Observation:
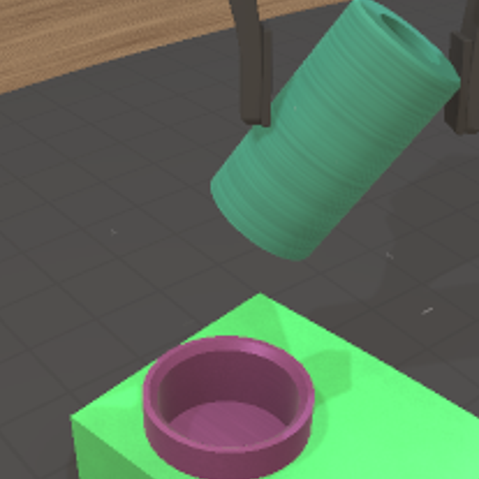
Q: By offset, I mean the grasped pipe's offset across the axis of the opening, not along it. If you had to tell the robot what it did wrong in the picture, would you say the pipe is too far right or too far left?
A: I'd say it's too far right.
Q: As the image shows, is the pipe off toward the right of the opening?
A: Yes
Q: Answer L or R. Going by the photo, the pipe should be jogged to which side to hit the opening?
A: L
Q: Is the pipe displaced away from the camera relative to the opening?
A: Yes
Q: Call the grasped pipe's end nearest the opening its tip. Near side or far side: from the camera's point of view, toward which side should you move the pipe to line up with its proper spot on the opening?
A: Near side
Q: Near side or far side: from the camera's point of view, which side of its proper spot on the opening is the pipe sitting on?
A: Far side
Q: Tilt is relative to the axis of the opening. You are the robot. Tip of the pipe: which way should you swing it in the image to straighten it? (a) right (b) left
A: a
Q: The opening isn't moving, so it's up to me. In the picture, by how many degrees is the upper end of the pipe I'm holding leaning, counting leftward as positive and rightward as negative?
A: -33.2°
